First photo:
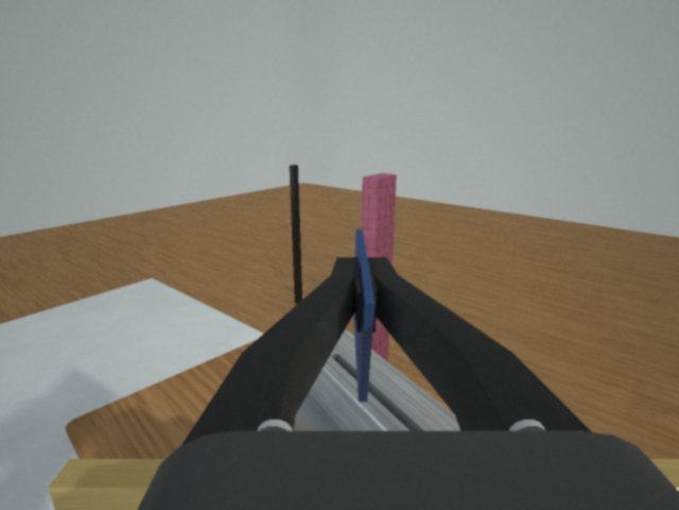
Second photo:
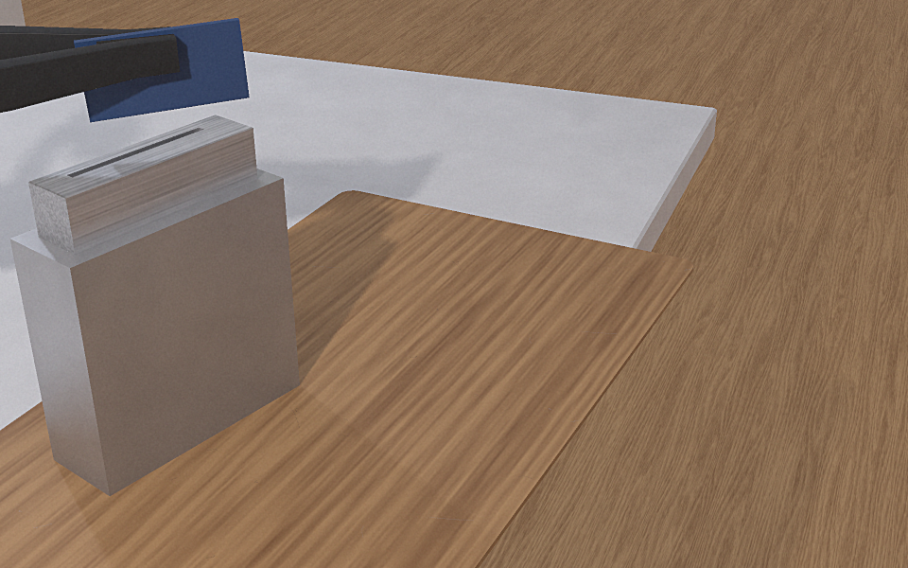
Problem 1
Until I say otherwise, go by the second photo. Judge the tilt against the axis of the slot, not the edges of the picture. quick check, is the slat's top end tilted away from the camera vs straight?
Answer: no
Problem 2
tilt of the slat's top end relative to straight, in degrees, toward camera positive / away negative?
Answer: +2°
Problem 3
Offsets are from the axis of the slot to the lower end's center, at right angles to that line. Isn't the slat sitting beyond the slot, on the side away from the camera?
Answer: Yes
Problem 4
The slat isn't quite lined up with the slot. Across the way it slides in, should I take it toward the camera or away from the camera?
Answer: toward
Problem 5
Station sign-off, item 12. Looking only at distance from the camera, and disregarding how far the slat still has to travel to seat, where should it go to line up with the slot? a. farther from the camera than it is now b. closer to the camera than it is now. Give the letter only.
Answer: b
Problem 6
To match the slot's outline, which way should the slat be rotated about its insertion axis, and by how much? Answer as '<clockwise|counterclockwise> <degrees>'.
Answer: counterclockwise 32
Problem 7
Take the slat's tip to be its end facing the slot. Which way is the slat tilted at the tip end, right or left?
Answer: Right
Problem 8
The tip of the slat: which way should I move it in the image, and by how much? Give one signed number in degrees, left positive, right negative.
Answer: 2°
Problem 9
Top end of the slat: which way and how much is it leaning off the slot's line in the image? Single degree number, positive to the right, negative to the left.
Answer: -2°
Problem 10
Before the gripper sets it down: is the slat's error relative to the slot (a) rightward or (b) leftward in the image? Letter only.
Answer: a
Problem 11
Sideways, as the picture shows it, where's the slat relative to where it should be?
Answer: Too far right
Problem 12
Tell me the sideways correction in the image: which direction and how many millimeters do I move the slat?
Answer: Left, 16 mm
